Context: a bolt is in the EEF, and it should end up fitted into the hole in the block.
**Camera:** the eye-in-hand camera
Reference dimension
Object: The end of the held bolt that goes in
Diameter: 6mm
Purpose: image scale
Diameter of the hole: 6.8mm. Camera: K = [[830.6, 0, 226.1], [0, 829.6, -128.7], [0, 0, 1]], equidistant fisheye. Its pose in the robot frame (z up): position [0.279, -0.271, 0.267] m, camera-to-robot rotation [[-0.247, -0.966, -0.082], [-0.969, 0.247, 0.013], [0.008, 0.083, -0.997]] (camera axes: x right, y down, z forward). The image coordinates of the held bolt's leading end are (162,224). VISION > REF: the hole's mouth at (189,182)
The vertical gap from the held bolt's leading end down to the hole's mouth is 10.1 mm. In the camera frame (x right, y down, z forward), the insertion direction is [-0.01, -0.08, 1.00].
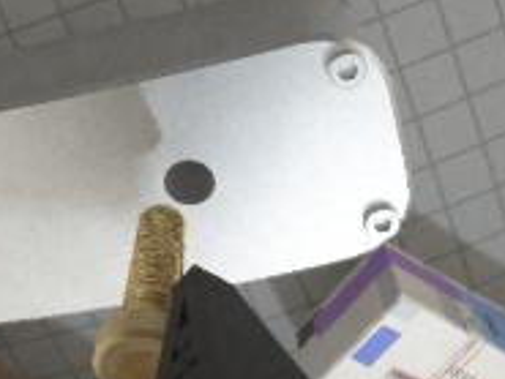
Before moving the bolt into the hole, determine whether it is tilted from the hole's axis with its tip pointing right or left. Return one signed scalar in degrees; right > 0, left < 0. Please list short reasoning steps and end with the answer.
Tip at (162,224)
20 mm back along its center line: (150,317)
If it were straight, that would be at (150,317)
The difference has a component of 0.0 px left
At about 10.09 px/mm, that's 0.0 / 10.09 = 0.0 mm
Its back end leans asin(0.0 / 20) = 0° that way
So: 0

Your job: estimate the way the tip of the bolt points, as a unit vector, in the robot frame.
[0.00, 0.00, -1.00]

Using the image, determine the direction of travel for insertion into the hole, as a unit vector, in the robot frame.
[0.00, 0.00, -1.00]

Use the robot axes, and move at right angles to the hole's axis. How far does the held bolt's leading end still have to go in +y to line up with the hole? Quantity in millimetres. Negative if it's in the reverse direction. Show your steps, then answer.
Move right ≈ 2.8 mm, along [-0.35, -0.94, 0.00]
Move away from the camera ≈ -1.1 mm, along [-0.94, 0.35, 0.00]
y: 2.8 × -0.94 + -1.1 × 0.35 = -3.0 mm
So: -3.0

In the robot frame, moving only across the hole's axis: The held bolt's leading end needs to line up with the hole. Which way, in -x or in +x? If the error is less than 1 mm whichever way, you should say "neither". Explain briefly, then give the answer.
Move right ≈ 2.8 mm, along [-0.35, -0.94, 0.00]
Move away from the camera ≈ -1.1 mm, along [-0.94, 0.35, 0.00]
x: 2.8 × -0.35 + -1.1 × -0.94 = 0.1 mm
So: neither
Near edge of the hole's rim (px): (192,160)
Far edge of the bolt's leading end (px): (160,244)
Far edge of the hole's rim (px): (187,205)
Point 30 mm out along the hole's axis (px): (179,311)
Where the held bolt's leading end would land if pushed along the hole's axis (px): (167,188)
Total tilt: 0 degrees
